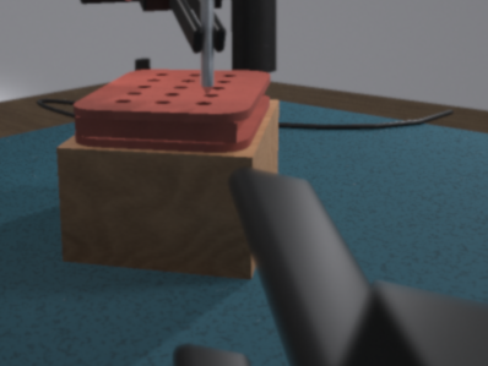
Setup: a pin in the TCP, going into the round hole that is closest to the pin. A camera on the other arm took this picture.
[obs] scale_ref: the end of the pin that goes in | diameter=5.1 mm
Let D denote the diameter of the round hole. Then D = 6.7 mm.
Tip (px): [207, 93]
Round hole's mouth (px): [203, 103]
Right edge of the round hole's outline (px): [212, 103]
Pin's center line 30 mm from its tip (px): [207, 15]
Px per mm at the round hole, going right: 2.6
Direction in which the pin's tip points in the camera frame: [0.03, 0.97, 0.23]
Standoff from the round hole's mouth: 4.5 mm
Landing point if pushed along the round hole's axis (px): [207, 104]
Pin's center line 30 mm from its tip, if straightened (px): [207, 15]
